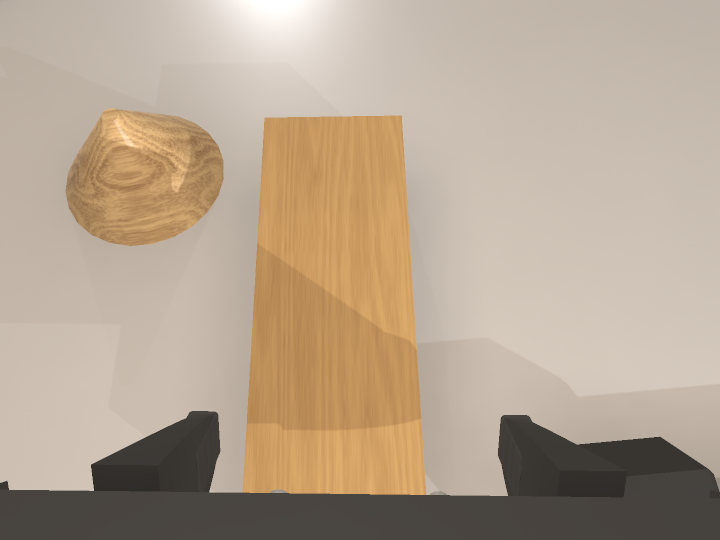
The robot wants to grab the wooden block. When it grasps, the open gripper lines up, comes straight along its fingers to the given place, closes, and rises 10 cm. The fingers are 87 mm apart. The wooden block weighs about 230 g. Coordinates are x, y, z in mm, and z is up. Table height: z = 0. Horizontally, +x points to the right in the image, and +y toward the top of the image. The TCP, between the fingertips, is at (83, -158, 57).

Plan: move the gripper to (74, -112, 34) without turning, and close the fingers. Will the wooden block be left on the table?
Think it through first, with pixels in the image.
Open fingertips: (221, 317) and (449, 320)
Their height above the table: 34 mm
Way in: clear.
The fingers overlap it by 13 mm from their tips.
Width at the pads: 60 mm
Once gripped, the pads press on it head-on.
Weight: about 230 g
Center of mass: (335, 306)
The pads can hold that.
Answer: No

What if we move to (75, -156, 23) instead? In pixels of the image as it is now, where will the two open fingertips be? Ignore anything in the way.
(217, 440) and (454, 443)

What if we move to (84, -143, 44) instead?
(236, 393) and (489, 396)

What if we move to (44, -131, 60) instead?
(108, 345) and (373, 348)

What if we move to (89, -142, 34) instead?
(255, 396) and (497, 399)

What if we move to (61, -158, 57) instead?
(149, 432) and (428, 435)

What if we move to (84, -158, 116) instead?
(170, 388) and (562, 392)

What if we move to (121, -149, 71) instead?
(341, 391) and (634, 395)

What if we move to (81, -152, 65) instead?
(211, 407) and (496, 411)
